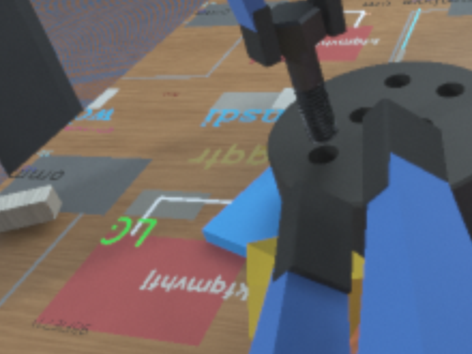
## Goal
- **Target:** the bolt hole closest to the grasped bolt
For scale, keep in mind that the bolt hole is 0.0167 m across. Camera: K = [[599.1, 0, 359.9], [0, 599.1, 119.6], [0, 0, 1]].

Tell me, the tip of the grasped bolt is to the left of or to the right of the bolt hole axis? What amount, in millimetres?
right, 2.4 mm
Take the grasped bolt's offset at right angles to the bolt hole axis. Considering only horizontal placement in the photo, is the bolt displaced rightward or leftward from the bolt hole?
It's displaced rightward.
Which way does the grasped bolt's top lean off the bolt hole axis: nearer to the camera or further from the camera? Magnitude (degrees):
nearer, 1°
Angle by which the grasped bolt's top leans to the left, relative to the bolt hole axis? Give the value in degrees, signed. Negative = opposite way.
2
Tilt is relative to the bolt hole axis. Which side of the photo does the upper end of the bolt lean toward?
The left.
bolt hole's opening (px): (323, 154)
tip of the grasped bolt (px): (323, 134)
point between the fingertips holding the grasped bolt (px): (298, 44)
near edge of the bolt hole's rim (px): (325, 163)
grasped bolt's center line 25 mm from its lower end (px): (311, 94)
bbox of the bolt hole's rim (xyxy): [307, 145, 339, 164]
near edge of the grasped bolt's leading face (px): (325, 142)
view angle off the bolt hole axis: 55°
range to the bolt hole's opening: 31.4 cm
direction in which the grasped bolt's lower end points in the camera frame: [0.19, 0.81, 0.56]
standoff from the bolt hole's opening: 12.3 mm
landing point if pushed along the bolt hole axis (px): (327, 154)
